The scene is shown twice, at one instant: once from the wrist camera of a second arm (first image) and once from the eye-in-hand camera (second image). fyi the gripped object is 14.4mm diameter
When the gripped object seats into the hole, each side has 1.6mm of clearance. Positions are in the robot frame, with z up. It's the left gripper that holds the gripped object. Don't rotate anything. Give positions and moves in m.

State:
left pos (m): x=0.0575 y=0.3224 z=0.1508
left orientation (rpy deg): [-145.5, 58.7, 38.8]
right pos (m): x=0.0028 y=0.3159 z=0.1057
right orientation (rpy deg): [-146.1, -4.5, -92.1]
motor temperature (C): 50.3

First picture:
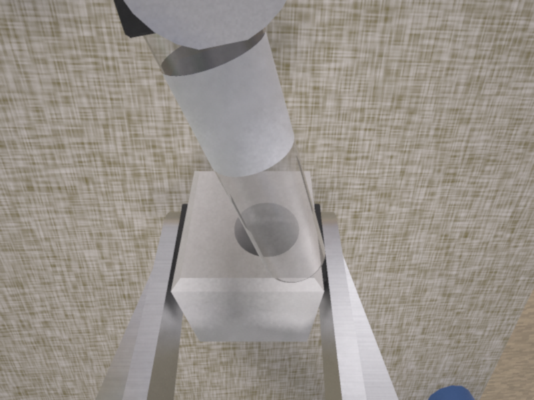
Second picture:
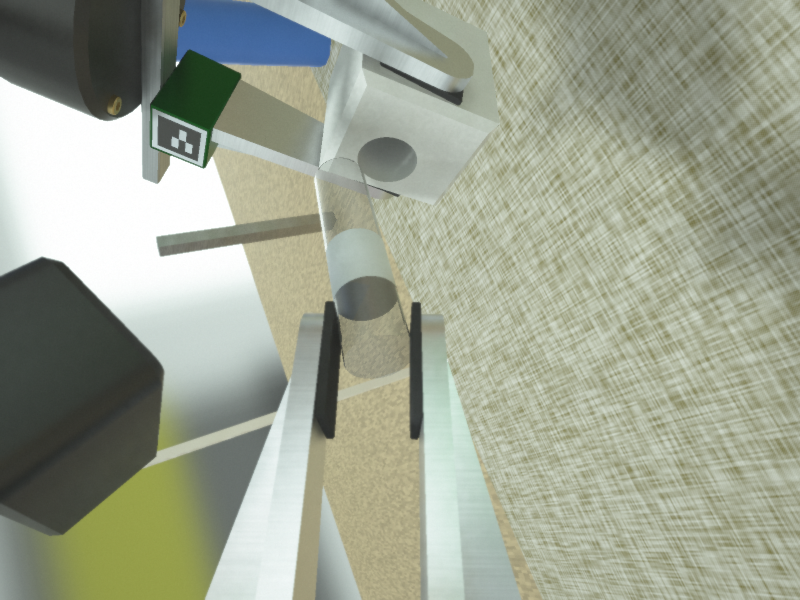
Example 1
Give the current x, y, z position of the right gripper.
x=0.0028 y=0.3159 z=0.1057
